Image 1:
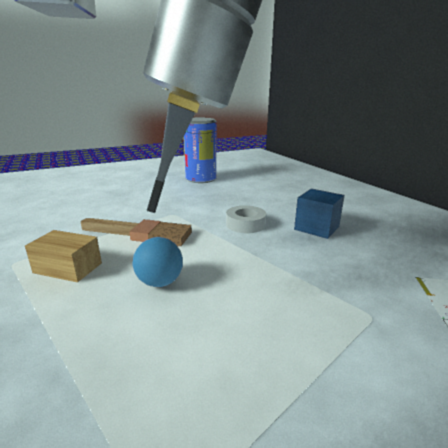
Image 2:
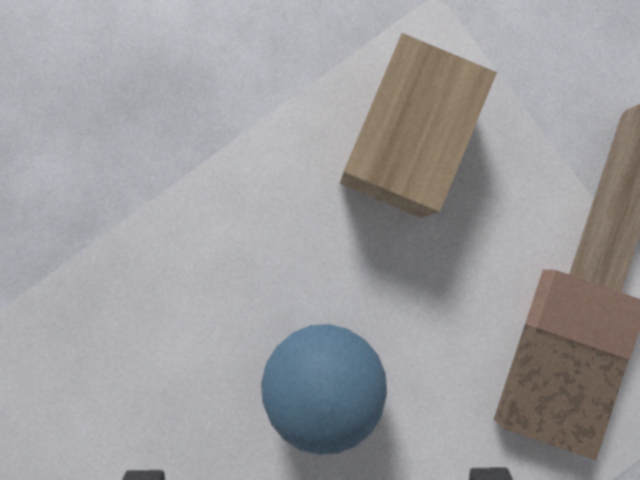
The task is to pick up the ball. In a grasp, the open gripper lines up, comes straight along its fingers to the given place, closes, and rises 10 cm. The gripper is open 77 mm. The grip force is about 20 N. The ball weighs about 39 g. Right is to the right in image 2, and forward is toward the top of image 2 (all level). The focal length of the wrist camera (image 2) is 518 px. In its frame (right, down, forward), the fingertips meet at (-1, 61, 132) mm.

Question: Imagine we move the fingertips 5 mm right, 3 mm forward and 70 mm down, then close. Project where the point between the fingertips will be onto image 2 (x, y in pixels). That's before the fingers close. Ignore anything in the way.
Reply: (330, 393)

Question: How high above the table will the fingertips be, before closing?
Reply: 30 mm

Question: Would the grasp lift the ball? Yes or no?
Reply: Yes

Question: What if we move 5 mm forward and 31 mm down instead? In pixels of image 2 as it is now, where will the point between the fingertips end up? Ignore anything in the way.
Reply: (317, 420)

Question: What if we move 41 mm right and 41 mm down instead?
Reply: (440, 425)
